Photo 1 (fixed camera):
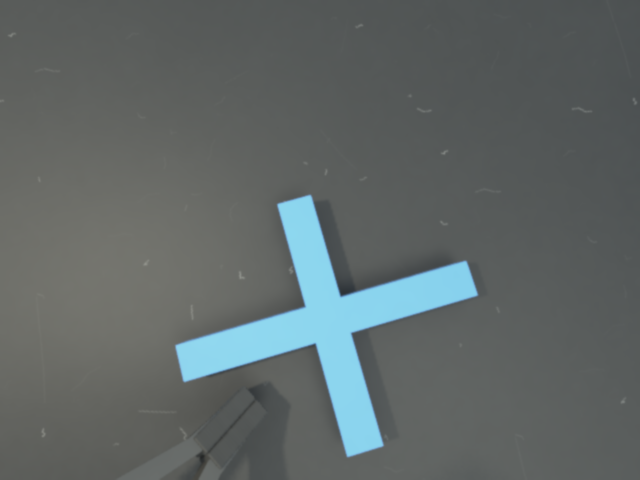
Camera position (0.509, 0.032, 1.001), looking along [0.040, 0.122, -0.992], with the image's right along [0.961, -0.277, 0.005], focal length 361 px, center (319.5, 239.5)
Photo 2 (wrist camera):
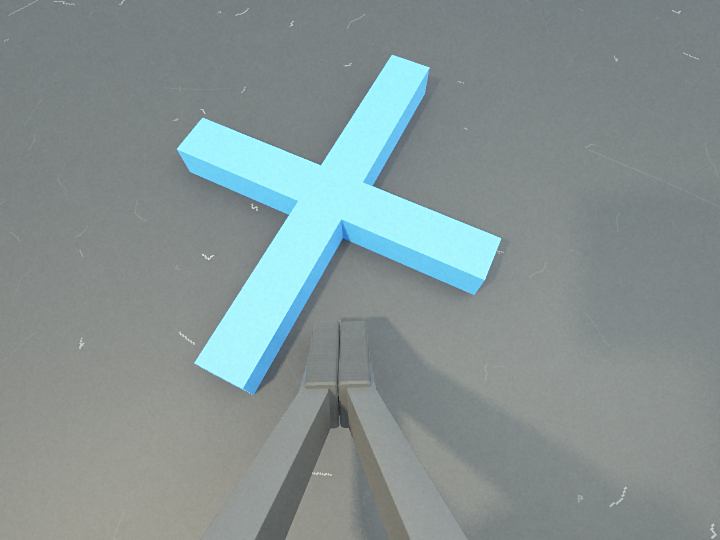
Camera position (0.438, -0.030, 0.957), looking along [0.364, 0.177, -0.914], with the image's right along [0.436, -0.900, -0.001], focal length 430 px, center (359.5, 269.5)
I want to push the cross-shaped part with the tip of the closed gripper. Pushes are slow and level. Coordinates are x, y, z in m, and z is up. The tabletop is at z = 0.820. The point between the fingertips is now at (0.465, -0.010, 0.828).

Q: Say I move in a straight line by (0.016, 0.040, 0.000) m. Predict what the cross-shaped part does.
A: It slides, and turns clockwise by about 25° (seen from above).

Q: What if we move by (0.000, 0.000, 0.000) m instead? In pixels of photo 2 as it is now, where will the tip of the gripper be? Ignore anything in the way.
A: (340, 341)
